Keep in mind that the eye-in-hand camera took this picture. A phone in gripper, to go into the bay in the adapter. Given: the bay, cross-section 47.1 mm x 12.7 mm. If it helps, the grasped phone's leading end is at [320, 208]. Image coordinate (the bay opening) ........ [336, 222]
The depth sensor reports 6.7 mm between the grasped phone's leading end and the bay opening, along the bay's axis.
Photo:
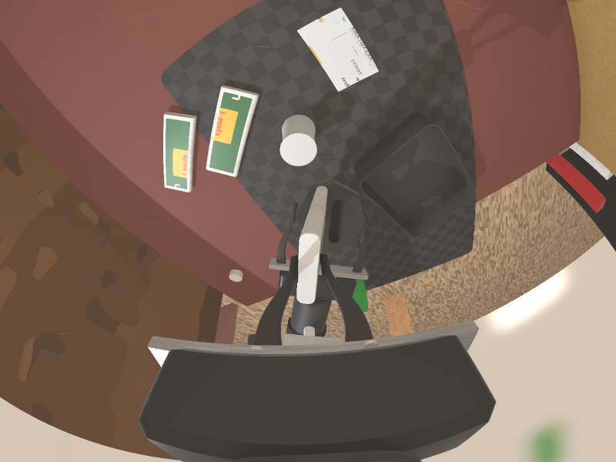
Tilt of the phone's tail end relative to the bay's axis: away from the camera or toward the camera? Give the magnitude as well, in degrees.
2.4° toward
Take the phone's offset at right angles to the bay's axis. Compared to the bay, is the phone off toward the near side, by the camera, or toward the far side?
Toward the near side, 21.3 mm.
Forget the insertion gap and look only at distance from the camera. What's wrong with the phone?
Too close to the camera.
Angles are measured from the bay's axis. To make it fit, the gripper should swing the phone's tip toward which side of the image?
Left
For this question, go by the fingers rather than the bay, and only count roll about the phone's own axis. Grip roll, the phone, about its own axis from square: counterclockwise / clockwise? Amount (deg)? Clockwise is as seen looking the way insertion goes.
6.1° clockwise
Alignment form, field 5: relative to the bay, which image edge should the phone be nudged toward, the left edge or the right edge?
Right edge
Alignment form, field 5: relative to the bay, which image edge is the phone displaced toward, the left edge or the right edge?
Left edge
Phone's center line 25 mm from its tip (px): [318, 217]
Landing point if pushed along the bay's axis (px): [320, 206]
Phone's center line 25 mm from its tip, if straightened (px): [322, 217]
